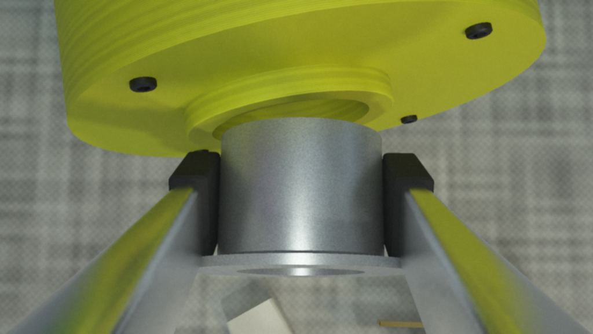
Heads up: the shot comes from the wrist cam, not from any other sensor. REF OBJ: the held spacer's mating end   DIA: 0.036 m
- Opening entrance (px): (291, 123)
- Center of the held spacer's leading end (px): (301, 141)
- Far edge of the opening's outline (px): (294, 139)
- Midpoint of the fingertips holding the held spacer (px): (301, 192)
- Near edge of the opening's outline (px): (287, 103)
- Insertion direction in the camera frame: [-0.17, -0.97, 0.16]
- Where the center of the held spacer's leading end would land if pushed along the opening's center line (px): (297, 117)
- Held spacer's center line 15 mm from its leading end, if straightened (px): (312, 206)

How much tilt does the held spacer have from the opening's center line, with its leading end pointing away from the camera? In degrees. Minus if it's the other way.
4

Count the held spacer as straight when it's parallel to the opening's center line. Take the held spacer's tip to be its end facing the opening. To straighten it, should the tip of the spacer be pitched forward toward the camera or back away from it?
The tip should be pitched forward toward the camera.

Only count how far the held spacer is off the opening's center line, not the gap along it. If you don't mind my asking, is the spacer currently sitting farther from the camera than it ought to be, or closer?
closer

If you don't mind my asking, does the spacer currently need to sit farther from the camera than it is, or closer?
farther
